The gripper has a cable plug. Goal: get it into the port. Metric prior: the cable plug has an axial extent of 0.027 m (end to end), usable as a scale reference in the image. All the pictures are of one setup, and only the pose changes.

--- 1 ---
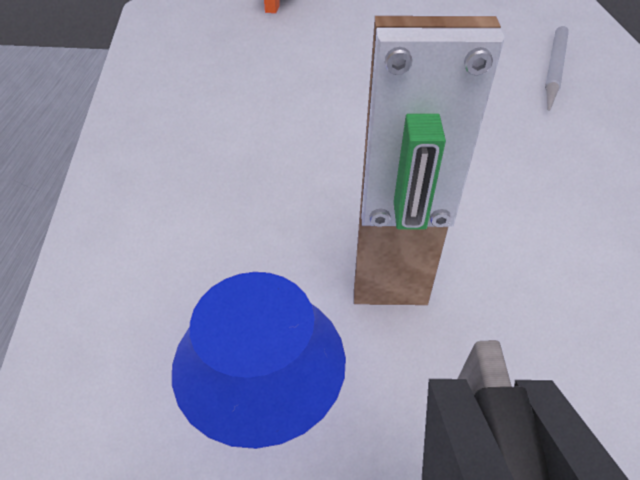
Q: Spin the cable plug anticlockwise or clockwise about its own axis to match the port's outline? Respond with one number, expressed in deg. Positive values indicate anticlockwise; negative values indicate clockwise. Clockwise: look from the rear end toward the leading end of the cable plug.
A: 0
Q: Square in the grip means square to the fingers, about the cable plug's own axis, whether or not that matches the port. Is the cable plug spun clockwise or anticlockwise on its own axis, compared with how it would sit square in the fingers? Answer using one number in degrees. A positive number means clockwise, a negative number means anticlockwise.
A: 0
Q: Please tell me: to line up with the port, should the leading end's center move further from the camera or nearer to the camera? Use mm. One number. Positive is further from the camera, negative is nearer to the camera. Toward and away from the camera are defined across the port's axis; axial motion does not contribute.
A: -1.6
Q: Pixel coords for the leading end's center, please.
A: (470, 372)
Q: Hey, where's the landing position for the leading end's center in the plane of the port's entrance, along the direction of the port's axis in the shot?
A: (435, 190)
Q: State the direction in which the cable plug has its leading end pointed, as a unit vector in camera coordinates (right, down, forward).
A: [-0.03, -0.79, 0.62]

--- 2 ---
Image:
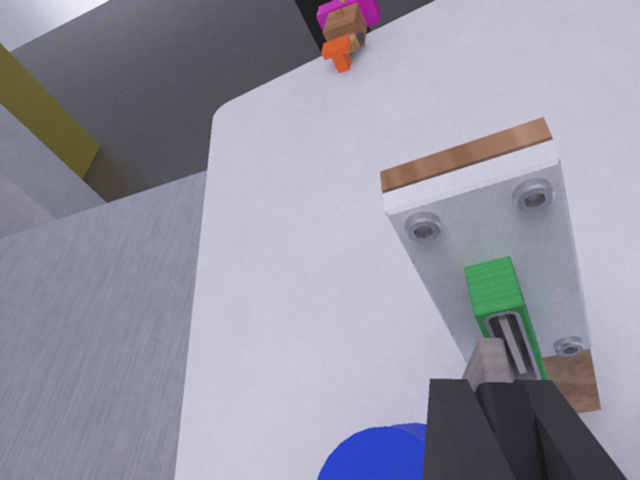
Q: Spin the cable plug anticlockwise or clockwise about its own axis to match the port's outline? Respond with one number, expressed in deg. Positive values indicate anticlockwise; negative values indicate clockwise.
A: +25
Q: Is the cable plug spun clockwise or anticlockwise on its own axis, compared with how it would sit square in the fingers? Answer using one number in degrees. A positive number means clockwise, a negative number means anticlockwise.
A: 0
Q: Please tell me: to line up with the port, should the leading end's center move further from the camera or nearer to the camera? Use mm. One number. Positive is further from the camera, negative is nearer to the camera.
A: -1.3
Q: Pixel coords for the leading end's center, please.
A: (474, 373)
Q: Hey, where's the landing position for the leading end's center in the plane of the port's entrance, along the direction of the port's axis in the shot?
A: (471, 361)
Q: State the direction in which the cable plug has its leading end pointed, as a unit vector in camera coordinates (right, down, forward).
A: [0.02, -0.75, 0.66]

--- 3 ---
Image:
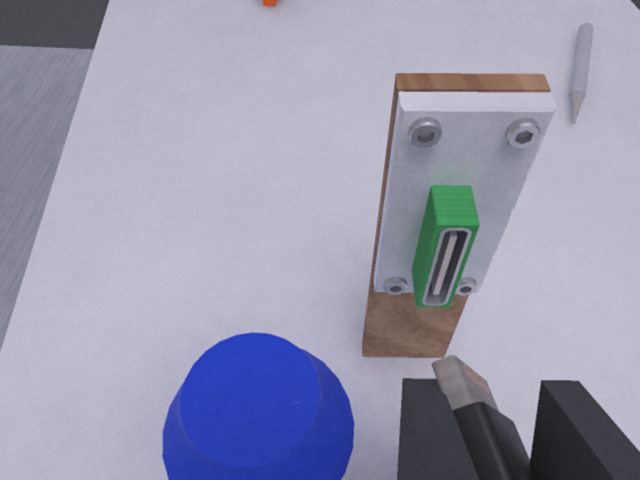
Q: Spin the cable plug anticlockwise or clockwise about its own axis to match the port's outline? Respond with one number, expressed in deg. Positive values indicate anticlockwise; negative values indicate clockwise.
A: -29
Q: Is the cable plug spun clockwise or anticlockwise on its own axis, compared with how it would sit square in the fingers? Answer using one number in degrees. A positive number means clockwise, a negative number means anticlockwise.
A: -28
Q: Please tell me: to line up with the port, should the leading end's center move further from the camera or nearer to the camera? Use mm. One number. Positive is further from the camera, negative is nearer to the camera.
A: 0.0
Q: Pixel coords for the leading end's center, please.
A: (461, 372)
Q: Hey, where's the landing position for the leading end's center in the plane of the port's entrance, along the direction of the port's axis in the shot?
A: (444, 270)
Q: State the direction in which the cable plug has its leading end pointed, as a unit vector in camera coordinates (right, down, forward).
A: [-0.23, -0.82, 0.53]

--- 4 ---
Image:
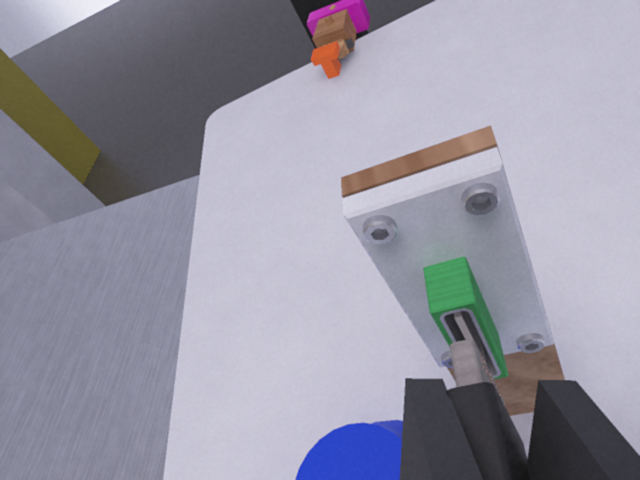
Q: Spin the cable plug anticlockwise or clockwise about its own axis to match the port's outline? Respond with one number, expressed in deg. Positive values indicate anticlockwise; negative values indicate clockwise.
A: 0
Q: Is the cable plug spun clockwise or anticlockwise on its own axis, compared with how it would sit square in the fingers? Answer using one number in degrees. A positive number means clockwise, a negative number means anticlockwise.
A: -26
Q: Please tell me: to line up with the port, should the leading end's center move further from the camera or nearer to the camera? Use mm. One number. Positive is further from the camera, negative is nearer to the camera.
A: +0.1
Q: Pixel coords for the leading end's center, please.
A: (478, 374)
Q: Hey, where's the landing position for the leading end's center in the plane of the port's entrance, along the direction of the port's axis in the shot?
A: (472, 347)
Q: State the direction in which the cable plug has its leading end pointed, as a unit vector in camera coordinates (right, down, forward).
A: [0.01, -0.75, 0.67]

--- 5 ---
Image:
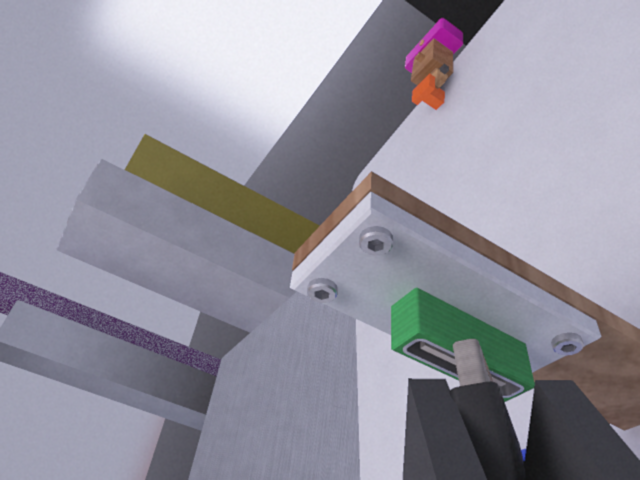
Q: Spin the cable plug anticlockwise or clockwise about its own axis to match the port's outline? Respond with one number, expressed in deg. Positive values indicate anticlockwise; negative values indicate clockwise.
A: +35
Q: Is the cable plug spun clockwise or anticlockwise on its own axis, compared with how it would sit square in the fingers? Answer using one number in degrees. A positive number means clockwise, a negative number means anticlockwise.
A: -23
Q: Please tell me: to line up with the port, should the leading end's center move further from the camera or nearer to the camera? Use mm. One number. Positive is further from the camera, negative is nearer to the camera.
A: +2.2
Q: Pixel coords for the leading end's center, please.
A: (478, 374)
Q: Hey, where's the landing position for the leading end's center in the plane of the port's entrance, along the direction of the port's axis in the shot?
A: (476, 363)
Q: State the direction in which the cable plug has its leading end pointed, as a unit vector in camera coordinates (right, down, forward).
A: [0.01, -0.74, 0.67]

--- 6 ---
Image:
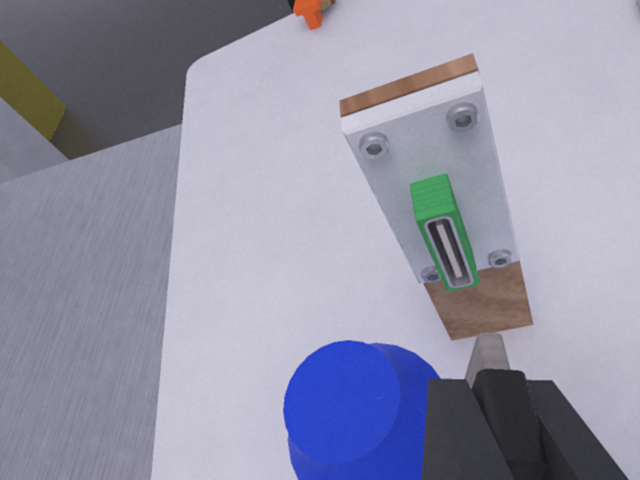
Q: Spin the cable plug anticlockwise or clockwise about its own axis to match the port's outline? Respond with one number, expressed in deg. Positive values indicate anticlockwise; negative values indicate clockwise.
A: +23
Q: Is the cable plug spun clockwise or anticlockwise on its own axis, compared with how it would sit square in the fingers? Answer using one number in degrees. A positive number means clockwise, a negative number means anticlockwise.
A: 0
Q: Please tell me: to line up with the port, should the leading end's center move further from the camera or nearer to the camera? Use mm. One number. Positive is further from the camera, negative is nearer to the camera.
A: +0.1
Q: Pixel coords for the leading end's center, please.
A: (475, 377)
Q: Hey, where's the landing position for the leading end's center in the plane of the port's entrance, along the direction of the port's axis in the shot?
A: (450, 255)
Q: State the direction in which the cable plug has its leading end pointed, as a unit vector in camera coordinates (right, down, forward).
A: [0.06, -0.64, 0.77]

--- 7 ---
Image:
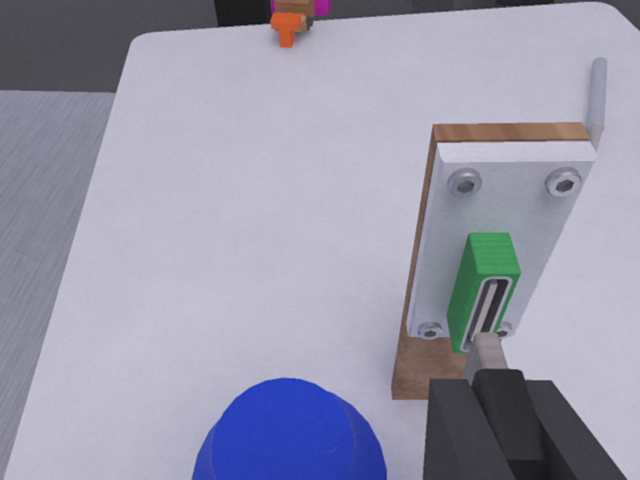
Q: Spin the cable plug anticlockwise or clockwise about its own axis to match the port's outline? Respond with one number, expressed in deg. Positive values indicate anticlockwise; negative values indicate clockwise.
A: +1
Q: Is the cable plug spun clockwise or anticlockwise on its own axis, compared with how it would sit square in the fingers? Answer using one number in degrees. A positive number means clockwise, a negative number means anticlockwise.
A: 0
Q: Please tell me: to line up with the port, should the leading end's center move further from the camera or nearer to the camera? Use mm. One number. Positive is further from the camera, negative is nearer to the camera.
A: +3.2
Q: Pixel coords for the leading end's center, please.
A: (472, 377)
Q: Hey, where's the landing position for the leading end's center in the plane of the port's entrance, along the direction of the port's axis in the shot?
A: (460, 313)
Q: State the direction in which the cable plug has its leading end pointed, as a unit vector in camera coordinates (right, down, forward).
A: [0.03, -0.64, 0.77]

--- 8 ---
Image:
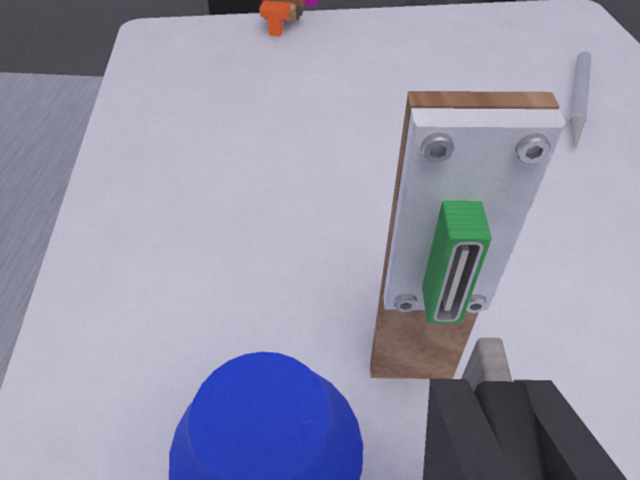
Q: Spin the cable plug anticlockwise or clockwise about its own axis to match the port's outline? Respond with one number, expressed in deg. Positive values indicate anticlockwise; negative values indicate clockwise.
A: 0
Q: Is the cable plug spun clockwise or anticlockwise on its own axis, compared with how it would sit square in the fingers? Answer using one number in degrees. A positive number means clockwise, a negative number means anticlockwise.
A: 0
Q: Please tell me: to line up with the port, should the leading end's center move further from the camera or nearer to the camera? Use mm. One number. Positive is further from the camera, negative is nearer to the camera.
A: 0.0
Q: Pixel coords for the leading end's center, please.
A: (473, 374)
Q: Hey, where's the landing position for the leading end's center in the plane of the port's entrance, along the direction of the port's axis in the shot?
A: (456, 285)
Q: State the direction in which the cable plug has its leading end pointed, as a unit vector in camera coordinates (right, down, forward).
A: [0.01, -0.74, 0.67]
